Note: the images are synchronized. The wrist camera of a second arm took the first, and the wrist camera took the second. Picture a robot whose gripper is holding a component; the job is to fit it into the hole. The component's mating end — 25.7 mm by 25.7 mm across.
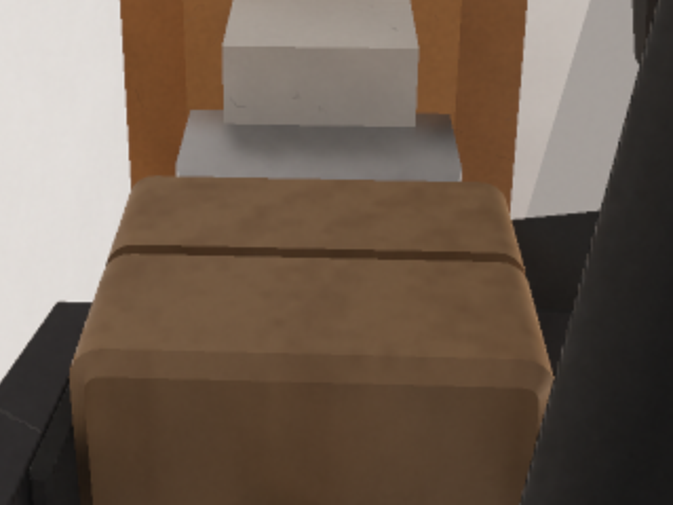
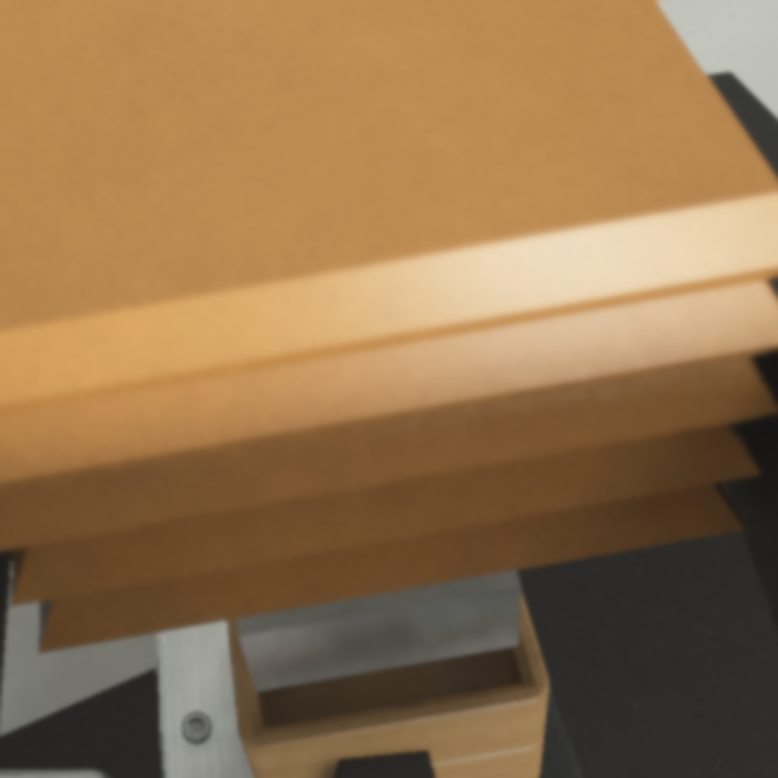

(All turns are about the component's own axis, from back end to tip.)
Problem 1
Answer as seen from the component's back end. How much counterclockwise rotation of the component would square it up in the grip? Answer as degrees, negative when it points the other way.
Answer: -4
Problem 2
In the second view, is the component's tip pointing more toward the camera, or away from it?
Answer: away
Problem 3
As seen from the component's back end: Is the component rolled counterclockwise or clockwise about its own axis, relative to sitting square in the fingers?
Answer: counterclockwise
